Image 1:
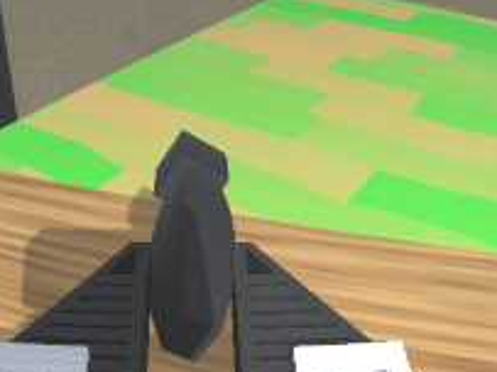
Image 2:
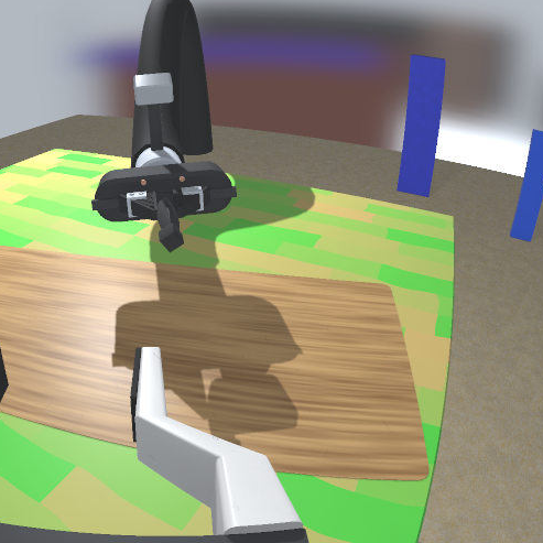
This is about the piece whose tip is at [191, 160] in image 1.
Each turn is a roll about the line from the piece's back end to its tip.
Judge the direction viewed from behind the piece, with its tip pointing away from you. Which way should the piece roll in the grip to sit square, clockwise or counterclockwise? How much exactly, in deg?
Counterclockwise, 32 degrees

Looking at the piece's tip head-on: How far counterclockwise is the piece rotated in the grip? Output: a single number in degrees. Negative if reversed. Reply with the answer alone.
32

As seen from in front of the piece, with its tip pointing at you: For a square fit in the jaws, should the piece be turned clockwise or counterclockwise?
Clockwise

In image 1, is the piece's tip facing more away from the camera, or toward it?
Away

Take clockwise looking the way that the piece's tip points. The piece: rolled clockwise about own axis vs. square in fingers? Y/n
Yes

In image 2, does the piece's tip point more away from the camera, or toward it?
Toward
